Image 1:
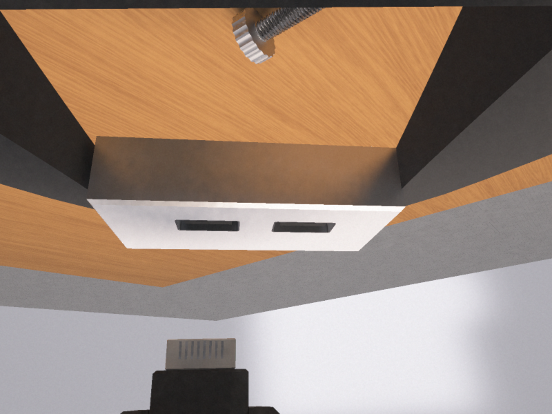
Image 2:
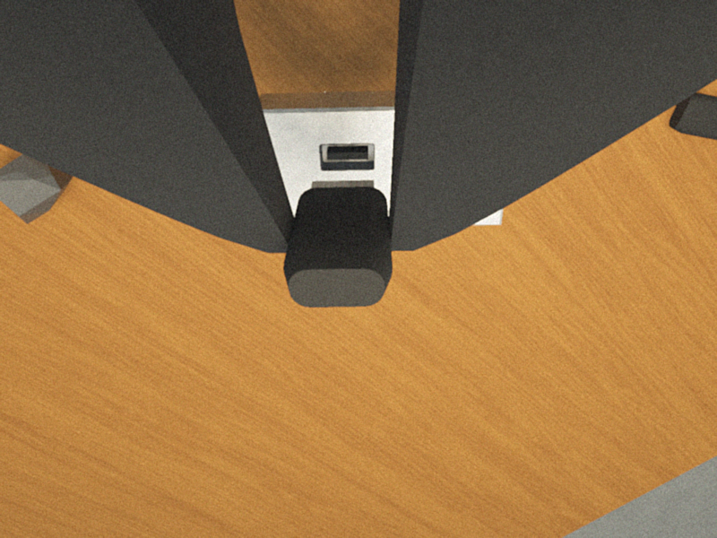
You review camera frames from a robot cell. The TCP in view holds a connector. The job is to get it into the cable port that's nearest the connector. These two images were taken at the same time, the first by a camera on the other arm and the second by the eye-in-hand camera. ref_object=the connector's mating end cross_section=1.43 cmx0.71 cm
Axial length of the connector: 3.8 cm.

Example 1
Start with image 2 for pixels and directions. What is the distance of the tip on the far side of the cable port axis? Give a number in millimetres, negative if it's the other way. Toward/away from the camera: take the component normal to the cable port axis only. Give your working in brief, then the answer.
Image 2: tip at (343, 193), cable port at (347, 157)
Image 1: tip at (202, 339), cable port at (208, 225)
Let g be the gap along the axis, d the offset away from image 2's camera, and s the offset to the right in image 2
s ≈ -0.2 mm
In image 2 it looks 8.4 mm out along the axis: 0.37 g + 0.93 d = 8.4
In image 1 it looks 24.8 mm out along the axis: 0.95 g + 0.32 d + 0.02 s = 24.8
Solving: g = 26.6 mm, d = -1.6 mm
Answer: -1.6
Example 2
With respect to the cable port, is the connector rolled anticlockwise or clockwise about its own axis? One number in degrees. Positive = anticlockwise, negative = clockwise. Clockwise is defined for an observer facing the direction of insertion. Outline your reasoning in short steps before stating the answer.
Across its tip, its midline runs from (312, 194) to (374, 193)
Matched to the cable port, that would run from (312, 194) to (374, 193)
So it's rolled about 0°
Answer: 0
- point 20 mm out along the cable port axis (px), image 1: (204, 309)
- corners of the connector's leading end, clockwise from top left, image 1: (166, 339), (236, 338), (235, 340), (171, 341)
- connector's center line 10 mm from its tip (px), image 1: (200, 389)
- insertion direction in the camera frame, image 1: [-0.02, -0.93, 0.36]
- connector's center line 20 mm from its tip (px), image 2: (340, 236)
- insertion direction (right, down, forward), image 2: [0.01, -0.55, 0.84]
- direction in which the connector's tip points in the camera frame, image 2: [0.01, -0.55, 0.84]
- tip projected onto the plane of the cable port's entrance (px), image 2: (347, 151)
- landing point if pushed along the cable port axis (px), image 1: (207, 223)
